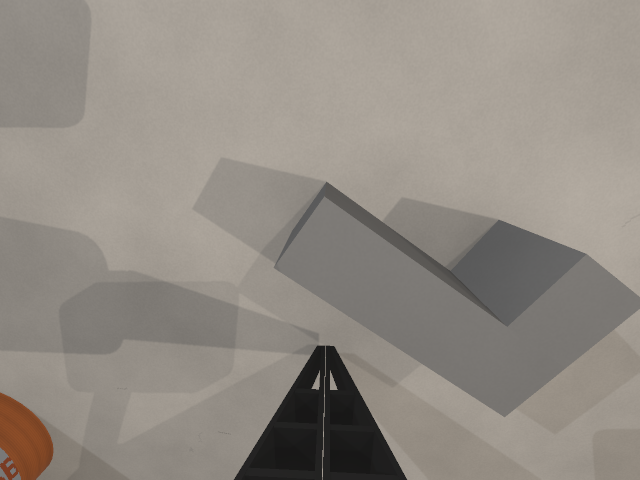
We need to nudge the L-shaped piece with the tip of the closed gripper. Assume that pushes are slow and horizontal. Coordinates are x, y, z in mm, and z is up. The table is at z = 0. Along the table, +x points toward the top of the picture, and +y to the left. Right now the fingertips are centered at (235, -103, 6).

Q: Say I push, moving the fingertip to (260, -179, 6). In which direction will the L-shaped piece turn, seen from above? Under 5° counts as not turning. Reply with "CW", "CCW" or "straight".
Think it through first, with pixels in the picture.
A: The push goes from (325, 357) to (541, 303).
In the picture, it goes mostly right.
The center of mass is at (435, 287). Projected to the push's height, it's at (423, 272).
The push's line passes below the center of mass.
Pushing right, below the center of mass, turns it counterclockwise.
Answer: CCW

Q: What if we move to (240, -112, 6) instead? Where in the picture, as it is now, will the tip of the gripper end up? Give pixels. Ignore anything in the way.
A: (350, 347)
